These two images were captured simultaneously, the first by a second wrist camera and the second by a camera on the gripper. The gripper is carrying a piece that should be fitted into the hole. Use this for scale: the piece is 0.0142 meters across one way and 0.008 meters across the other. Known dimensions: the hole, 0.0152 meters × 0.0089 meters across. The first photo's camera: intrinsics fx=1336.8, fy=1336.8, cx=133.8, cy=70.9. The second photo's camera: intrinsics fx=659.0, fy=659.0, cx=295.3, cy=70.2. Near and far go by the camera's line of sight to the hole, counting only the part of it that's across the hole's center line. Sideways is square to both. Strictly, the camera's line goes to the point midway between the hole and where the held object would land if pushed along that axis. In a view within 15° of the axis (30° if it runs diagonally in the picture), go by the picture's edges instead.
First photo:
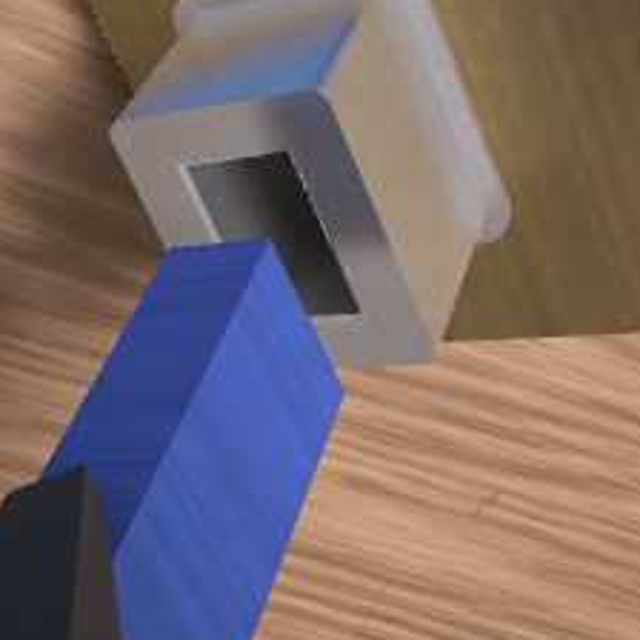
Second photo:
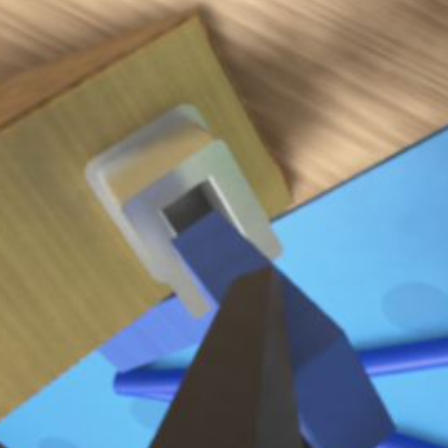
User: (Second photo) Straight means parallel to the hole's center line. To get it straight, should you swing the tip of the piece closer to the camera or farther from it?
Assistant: closer
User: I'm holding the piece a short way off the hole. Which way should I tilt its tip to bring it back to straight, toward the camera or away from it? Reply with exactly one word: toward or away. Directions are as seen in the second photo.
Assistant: toward
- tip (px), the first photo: [259, 318]
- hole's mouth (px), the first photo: [271, 243]
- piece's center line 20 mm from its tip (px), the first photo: [151, 549]
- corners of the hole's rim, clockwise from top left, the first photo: [183, 169], [286, 154], [358, 317], [257, 323]
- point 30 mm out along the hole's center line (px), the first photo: [104, 553]
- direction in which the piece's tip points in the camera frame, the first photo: [0.39, -0.55, 0.74]
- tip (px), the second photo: [214, 260]
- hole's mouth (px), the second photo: [207, 230]
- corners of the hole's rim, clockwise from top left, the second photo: [161, 211], [209, 178], [250, 248], [206, 281]
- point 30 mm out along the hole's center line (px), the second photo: [292, 322]
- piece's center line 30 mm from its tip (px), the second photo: [306, 367]
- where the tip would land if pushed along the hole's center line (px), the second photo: [195, 238]
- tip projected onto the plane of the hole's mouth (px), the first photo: [298, 242]
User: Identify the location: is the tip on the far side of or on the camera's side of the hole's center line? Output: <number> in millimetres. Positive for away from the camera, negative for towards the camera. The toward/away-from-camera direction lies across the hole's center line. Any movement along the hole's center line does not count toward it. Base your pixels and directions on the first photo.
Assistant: -1.4
